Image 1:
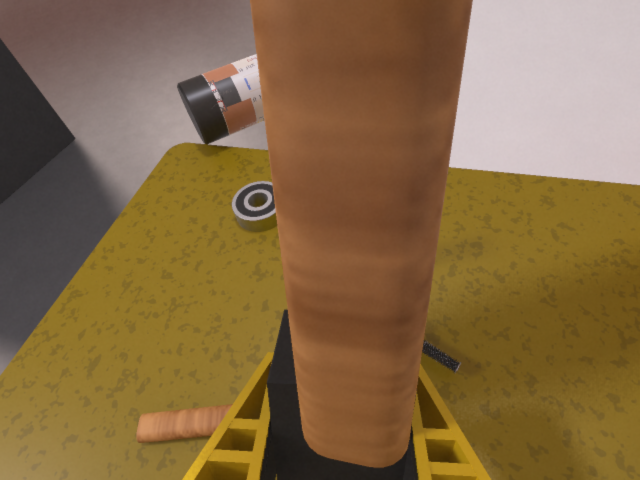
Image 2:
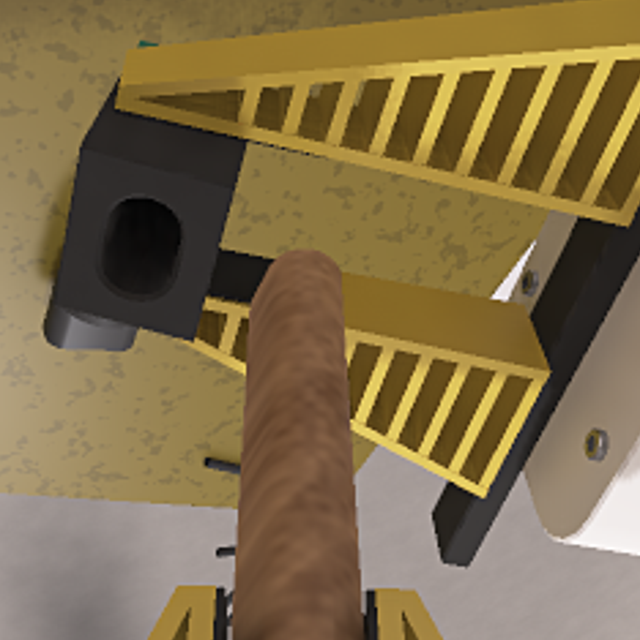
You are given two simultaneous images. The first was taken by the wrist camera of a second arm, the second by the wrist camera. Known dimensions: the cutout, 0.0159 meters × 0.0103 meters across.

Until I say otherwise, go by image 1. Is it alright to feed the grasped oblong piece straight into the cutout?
Not yet. Tilt the grasped oblong piece's tail end 5° further from the camera, pivoting on its tip. Turn it 10° anticlockwise, as seen from its tail end. Shift the grasped oblong piece 2.6 mm to the left and 21.8 mm further from the camera. Then slide it straight in.
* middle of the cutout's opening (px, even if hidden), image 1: (341, 342)
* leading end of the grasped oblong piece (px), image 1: (354, 428)
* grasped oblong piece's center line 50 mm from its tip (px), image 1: (357, 38)
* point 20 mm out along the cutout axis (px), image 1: (343, 256)
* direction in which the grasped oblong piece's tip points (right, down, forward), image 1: [0.05, 0.84, 0.54]
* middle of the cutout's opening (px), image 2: (139, 250)
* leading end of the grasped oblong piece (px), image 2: (295, 295)
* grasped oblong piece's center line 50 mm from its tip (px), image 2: (295, 605)
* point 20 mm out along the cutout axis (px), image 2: (106, 333)
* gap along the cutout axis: 4.1 mm
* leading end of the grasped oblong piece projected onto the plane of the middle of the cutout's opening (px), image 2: (297, 278)
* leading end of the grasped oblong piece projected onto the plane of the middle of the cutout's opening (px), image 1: (353, 446)
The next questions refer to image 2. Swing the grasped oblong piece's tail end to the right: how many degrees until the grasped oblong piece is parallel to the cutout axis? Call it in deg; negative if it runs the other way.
-5
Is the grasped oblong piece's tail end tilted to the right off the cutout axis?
yes
